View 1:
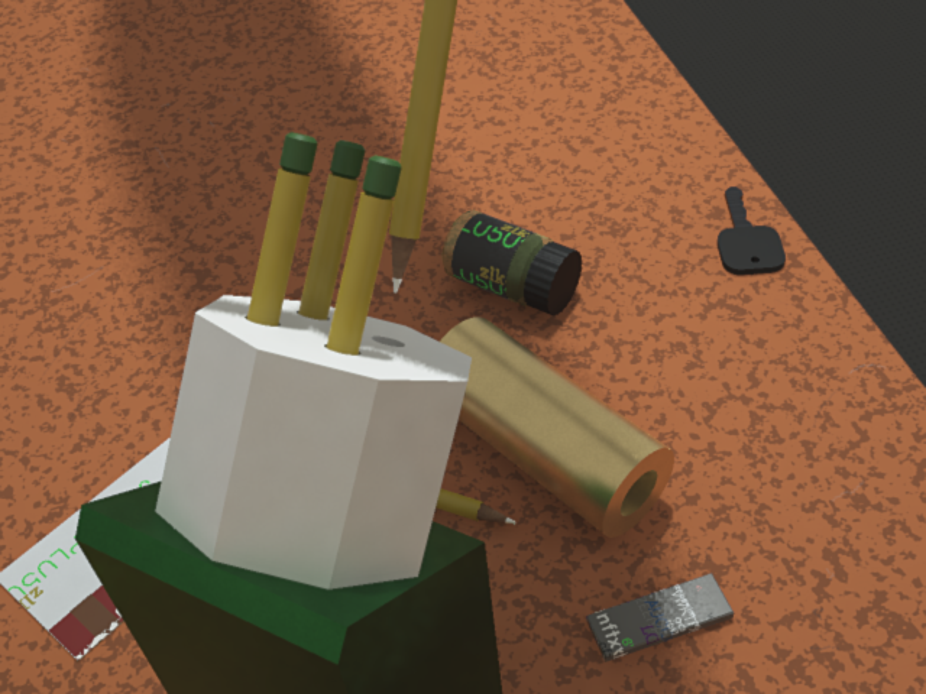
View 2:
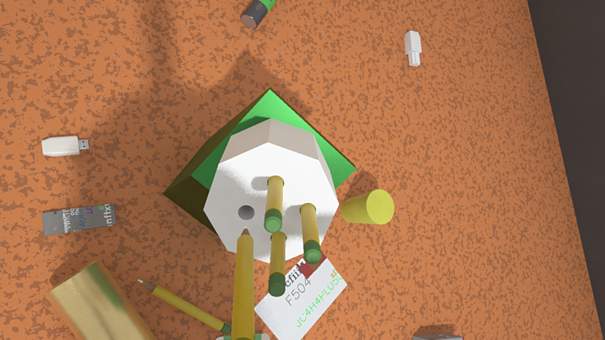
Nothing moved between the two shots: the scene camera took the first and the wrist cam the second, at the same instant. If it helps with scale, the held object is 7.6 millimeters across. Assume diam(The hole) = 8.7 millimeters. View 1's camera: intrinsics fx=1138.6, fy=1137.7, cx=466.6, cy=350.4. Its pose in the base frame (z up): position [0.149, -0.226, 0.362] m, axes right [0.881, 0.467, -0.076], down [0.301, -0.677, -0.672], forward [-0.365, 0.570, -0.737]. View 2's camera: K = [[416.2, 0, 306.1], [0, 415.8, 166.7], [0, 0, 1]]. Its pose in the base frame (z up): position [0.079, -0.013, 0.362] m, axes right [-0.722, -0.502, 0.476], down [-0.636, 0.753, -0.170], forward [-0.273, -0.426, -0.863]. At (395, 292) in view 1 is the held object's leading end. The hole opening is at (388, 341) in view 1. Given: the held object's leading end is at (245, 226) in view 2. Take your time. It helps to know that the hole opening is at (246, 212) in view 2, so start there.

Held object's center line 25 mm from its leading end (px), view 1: (410, 192)
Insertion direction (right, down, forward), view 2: [-0.04, -0.35, 0.94]
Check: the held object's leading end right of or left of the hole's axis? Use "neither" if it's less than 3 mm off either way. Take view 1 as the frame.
neither
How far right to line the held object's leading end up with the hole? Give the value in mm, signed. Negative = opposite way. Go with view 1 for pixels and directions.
1.2
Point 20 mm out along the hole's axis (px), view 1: (406, 264)
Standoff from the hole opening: 12.4 mm
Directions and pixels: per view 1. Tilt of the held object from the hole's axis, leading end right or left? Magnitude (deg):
4° right
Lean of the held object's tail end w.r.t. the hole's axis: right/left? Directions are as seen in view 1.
Left
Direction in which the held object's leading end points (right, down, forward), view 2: [-0.12, -0.35, 0.93]
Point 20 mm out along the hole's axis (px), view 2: (242, 231)
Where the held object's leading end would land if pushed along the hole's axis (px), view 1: (384, 339)
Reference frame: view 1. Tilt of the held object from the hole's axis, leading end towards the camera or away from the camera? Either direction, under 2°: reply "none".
none
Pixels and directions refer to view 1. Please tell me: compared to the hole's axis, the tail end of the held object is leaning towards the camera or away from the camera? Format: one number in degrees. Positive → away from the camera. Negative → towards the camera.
-1
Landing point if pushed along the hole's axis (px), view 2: (247, 215)
